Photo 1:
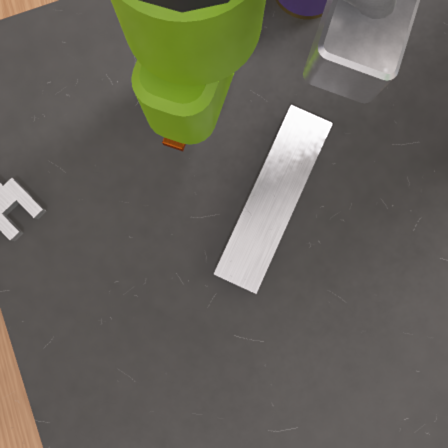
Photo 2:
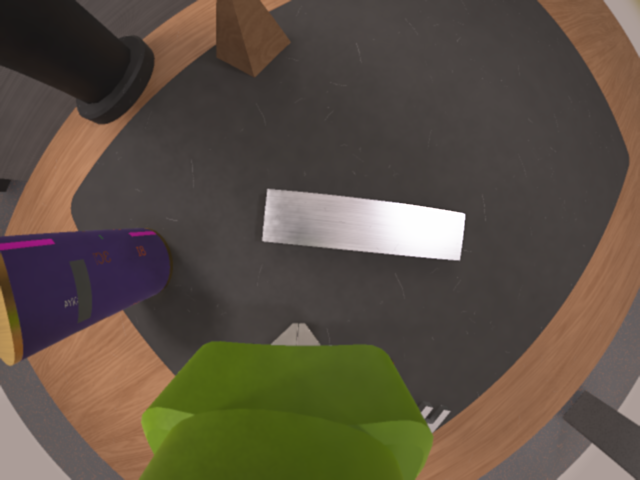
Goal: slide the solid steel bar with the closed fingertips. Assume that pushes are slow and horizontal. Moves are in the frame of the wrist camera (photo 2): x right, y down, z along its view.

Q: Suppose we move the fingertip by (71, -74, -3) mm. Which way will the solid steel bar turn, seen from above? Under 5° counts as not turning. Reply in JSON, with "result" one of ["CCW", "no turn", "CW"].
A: {"result": "CCW"}
